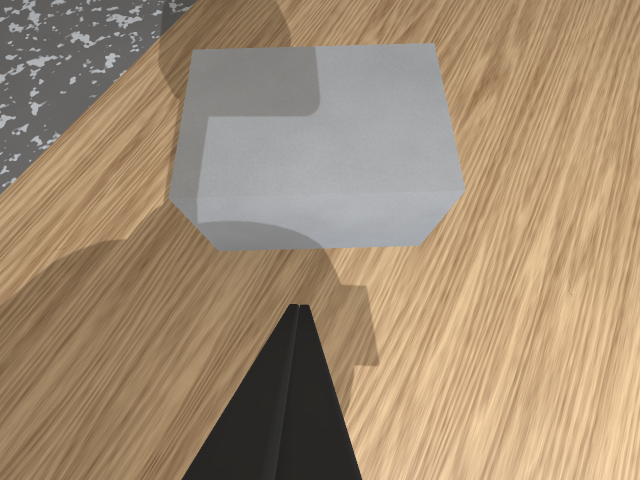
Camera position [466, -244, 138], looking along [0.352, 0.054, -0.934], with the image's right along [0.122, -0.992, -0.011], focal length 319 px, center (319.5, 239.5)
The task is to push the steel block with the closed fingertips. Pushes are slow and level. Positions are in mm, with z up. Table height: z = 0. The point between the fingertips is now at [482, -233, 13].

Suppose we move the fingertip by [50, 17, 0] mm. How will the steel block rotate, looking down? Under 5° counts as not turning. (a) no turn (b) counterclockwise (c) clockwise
c

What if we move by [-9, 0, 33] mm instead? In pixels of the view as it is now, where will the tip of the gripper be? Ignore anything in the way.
[286, 328]

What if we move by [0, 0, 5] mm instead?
[298, 312]

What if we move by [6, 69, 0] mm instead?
[133, 279]

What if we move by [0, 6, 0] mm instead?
[284, 312]
